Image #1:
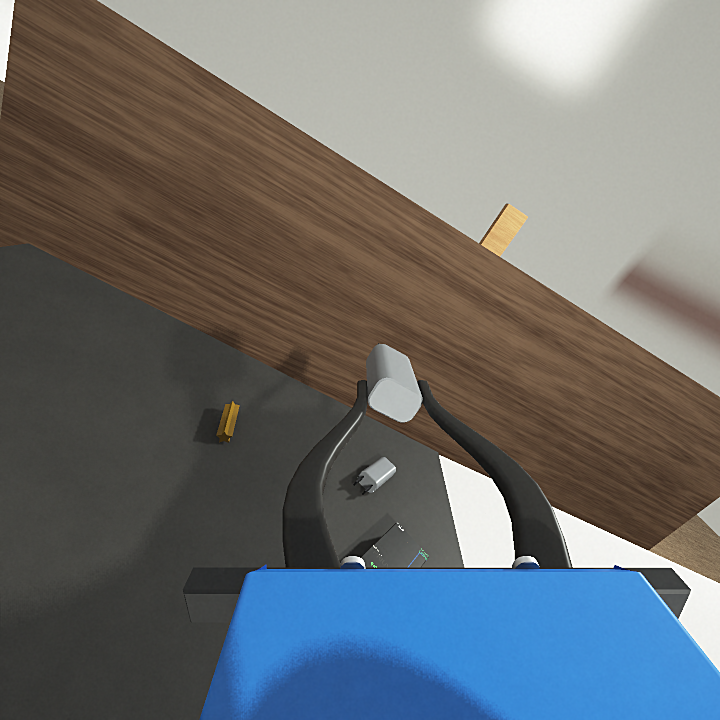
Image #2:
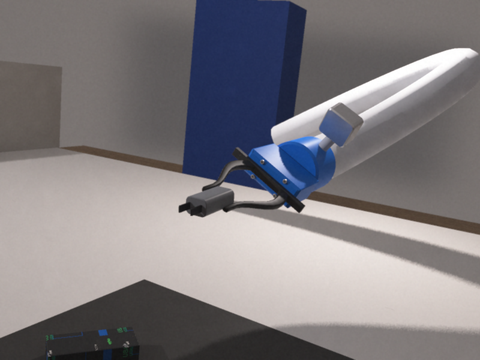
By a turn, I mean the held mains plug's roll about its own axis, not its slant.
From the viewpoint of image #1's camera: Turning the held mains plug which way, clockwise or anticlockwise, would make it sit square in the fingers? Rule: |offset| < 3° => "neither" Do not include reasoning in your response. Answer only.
anticlockwise
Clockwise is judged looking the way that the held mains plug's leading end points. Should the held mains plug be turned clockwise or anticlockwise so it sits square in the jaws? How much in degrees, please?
29.5° anticlockwise
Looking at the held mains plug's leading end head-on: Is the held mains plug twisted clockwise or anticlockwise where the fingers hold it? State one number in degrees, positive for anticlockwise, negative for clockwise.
29.5
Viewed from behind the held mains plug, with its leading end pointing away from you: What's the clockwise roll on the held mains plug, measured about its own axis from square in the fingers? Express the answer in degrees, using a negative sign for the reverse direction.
29.5
